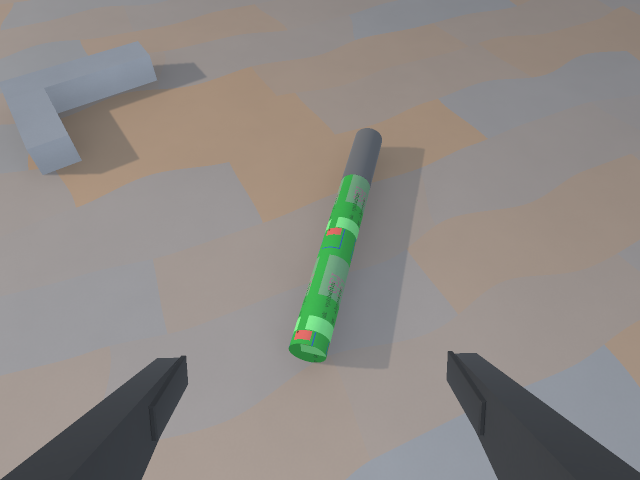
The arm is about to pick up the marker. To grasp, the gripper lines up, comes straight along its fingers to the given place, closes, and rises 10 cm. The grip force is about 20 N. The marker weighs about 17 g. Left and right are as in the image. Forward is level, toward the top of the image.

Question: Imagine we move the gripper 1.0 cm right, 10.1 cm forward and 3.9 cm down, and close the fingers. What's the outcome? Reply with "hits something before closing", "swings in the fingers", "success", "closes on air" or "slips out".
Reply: closes on air
